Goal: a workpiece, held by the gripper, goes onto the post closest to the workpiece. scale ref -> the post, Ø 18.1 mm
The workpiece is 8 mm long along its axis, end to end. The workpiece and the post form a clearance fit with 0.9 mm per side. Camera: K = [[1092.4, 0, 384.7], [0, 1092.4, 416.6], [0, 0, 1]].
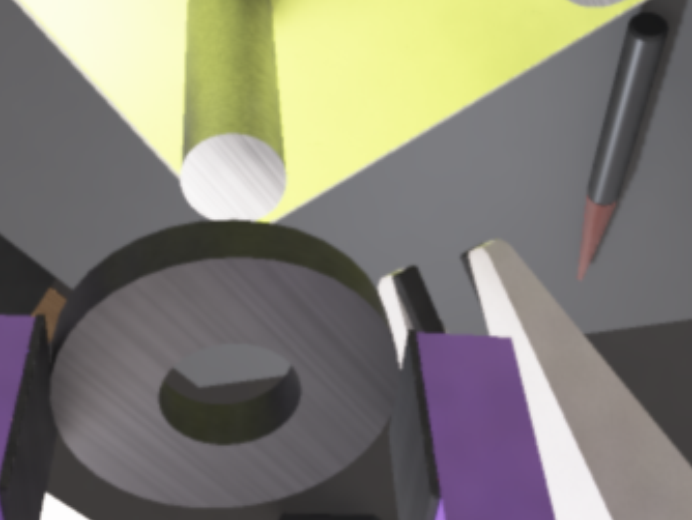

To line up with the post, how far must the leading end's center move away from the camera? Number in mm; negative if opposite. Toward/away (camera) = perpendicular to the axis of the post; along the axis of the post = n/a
-1.2
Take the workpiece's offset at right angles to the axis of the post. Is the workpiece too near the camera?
No
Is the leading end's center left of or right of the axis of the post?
Left
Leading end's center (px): (225, 355)
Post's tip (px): (234, 180)
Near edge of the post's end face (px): (233, 133)
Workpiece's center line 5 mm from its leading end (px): (228, 379)
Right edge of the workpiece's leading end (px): (388, 345)
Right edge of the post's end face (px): (286, 180)
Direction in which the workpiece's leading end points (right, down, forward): [-0.18, -0.71, 0.68]
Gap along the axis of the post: 43.4 mm
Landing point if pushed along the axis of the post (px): (223, 186)
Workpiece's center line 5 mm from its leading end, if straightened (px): (226, 379)
